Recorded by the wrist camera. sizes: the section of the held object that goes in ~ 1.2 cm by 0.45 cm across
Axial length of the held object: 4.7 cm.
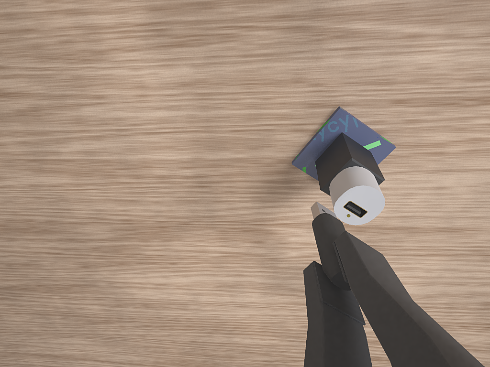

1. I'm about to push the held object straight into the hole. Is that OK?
No. Swing the held object's back end 4.6° left and 4.2° farther from the camera, pivoting on its tip. Move the held object 15.9 mm right and 19.1 mm farther from the camera. Then guide it straight in.

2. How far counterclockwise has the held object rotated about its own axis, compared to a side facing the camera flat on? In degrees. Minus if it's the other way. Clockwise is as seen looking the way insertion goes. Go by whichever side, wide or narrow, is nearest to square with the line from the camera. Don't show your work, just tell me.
34.7
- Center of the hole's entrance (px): (355, 209)
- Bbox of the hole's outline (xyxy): [343, 200, 367, 217]
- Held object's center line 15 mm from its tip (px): (328, 228)
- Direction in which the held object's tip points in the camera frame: [0.05, -0.46, 0.88]
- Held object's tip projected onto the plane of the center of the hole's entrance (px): (318, 188)
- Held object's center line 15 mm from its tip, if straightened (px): (326, 231)
